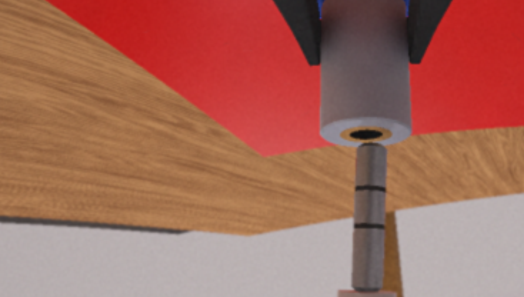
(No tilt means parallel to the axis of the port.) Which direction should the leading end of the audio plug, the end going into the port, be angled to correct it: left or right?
left
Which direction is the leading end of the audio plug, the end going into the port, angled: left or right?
right
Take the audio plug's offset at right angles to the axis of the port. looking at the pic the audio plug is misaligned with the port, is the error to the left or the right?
to the right
